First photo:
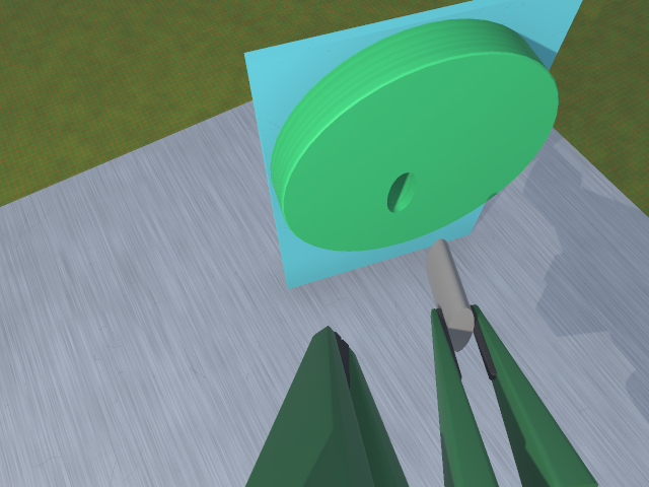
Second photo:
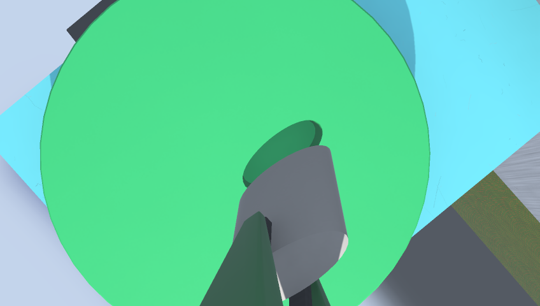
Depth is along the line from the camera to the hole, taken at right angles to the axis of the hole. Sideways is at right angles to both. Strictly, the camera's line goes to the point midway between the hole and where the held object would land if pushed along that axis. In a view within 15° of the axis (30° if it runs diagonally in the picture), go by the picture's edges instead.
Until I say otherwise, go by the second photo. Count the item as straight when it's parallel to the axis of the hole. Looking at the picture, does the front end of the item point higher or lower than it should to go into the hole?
higher

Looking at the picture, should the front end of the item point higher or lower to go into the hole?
lower

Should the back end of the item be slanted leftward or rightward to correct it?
It should be slanted rightward.

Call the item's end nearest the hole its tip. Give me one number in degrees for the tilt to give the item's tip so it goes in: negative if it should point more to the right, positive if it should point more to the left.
+5°

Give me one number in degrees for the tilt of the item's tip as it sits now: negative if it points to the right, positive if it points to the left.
-5°

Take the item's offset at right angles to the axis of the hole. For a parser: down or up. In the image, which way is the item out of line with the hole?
down

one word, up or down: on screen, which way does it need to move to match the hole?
up

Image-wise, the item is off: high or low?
Low

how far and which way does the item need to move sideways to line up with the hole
3.1 mm right

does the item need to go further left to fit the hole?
no

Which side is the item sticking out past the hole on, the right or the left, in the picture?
left
